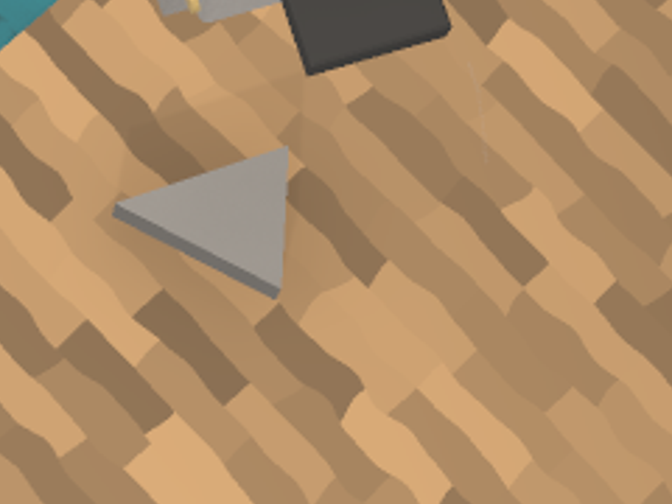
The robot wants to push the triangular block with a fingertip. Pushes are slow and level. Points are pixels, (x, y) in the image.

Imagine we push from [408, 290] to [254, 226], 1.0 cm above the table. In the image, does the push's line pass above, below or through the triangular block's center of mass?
Through it

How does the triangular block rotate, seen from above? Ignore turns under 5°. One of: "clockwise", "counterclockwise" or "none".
none
